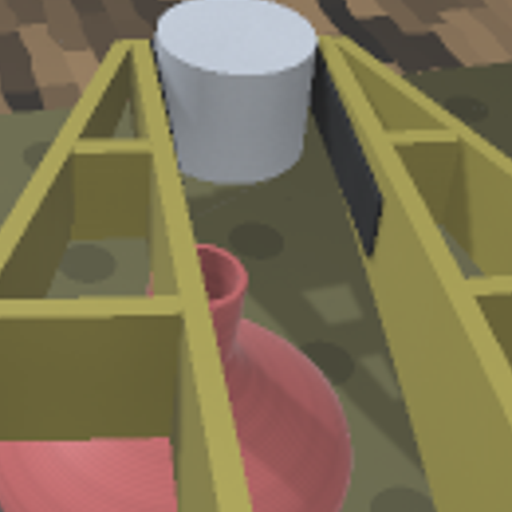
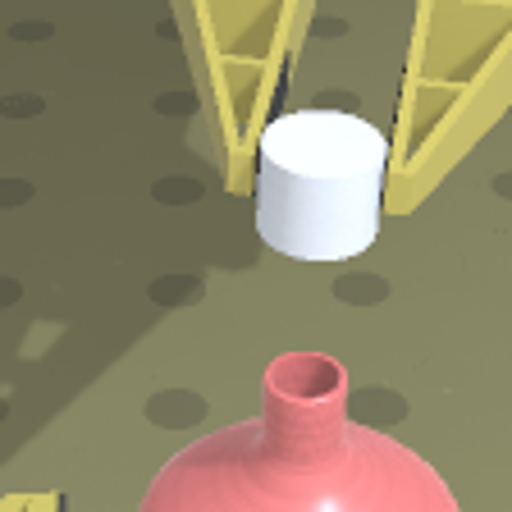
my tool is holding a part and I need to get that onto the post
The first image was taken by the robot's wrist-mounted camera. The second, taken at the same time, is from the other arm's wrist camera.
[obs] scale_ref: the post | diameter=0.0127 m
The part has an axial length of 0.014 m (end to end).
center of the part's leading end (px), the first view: [227, 139]
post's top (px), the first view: [199, 273]
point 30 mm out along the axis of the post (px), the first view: [228, 79]
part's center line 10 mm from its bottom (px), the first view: [234, 64]
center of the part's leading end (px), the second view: [316, 226]
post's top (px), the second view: [305, 375]
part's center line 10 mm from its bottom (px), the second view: [321, 168]
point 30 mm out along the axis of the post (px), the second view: [312, 210]
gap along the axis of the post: 24 mm
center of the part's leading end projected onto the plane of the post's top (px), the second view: [310, 359]
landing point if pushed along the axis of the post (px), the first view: [202, 296]
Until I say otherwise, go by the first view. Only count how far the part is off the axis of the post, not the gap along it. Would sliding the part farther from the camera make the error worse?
No
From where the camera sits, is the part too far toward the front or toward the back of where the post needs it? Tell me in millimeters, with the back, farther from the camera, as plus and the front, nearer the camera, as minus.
-4 mm
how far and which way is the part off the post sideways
1 mm right
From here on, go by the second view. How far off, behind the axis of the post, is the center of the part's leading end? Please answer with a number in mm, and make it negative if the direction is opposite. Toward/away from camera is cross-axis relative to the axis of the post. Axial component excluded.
4
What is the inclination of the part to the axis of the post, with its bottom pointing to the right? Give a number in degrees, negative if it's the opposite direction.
-2.2
